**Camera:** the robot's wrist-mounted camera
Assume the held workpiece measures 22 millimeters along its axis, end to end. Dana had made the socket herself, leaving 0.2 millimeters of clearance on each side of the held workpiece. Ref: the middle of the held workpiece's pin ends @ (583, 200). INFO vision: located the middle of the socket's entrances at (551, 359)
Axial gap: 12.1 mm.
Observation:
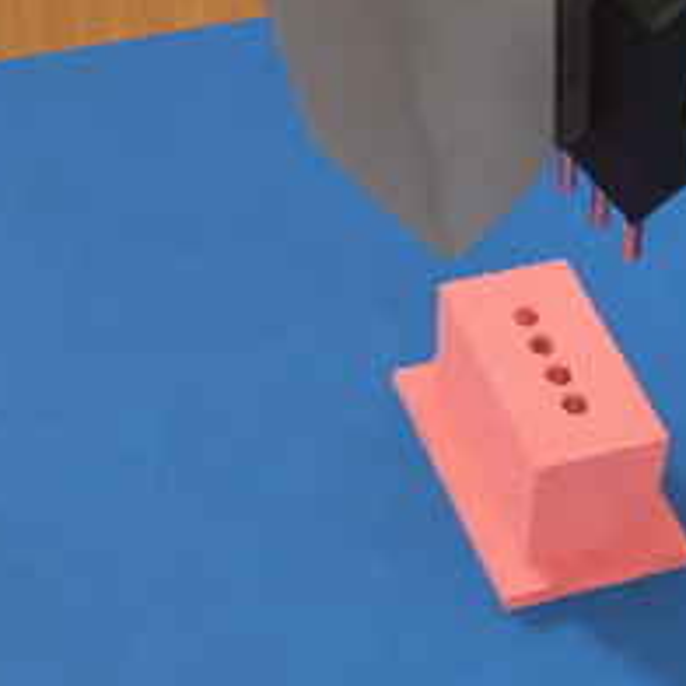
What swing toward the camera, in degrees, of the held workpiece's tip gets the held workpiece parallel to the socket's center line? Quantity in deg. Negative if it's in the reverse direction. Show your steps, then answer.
If it were straight, the held workpiece would be seen about 53° from end-on
It's seen about 29° from end-on
Its back end leans 53 - 29 = 24° toward the camera, so its tip points away from the camera
Answer: +24

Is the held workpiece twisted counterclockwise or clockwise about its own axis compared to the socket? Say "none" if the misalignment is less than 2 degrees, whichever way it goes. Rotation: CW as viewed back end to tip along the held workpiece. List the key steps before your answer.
Across its tip, its midline runs from (575, 206) to (590, 194)
Matched to the socket, that would run from (574, 204) to (592, 197)
So it's rolled about 19° counterclockwise
Answer: Counterclockwise

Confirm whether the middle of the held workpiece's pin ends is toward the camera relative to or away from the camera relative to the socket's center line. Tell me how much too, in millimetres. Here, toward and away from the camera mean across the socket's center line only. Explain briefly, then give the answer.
Tip at (583, 200), socket at (551, 359)
Gap along the axis ≈ 12.1 mm
Pushed straight in, it lands at (562, 379)
Its miss has a component of 18.4 px toward the camera
Scale that way ≈ 12.13 px/mm
Offset = 18.4 / 12.13 = 1.5 mm
Answer: Toward, 1.5 mm
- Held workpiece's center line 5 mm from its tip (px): (585, 147)
